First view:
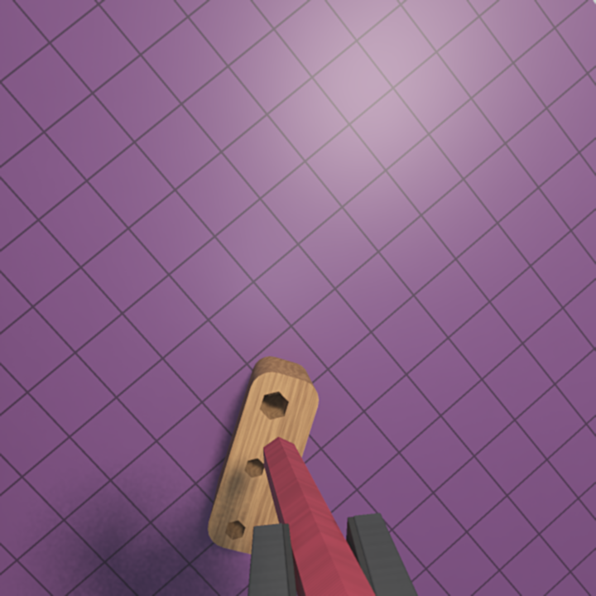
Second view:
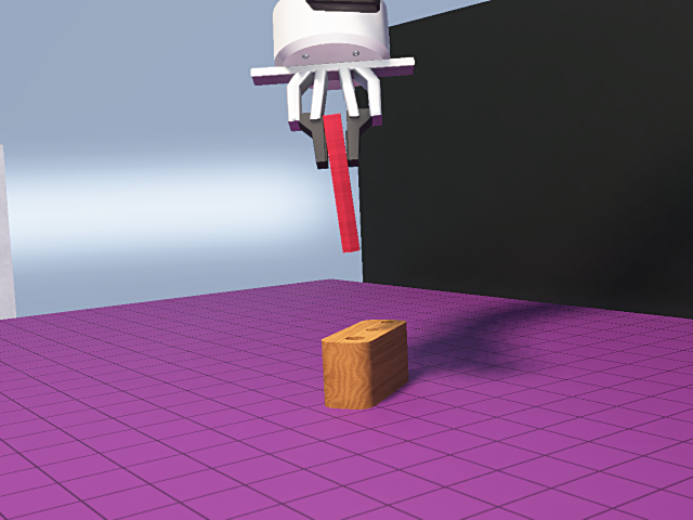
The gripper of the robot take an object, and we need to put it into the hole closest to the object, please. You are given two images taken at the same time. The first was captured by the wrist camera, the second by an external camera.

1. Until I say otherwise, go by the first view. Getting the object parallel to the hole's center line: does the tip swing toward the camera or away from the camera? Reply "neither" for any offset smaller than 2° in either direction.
Toward
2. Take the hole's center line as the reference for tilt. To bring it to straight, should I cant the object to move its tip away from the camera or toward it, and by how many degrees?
Tip toward the camera, 4°
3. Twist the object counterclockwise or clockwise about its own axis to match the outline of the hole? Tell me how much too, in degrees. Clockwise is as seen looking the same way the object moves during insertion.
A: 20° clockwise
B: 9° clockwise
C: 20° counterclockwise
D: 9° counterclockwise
A
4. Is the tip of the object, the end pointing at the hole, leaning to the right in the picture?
No
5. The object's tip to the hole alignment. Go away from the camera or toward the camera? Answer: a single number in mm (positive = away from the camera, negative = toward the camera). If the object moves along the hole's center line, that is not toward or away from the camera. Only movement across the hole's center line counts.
0.1
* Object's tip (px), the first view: [279, 454]
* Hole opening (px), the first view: [274, 405]
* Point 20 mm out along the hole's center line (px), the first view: [275, 418]
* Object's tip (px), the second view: [351, 250]
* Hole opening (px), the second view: [355, 338]
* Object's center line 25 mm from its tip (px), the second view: [346, 215]
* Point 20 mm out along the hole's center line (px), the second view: [354, 309]
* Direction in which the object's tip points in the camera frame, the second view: [0.14, 0.98, 0.15]
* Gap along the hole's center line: 60.9 mm
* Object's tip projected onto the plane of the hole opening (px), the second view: [355, 338]
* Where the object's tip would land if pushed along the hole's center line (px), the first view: [274, 405]
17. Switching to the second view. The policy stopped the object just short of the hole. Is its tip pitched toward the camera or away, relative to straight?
Its tip is pitched away from the camera.
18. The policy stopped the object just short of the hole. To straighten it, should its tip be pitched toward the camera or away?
Its tip should be pitched toward the camera.
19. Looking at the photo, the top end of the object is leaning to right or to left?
left
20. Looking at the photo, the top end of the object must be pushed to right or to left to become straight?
right
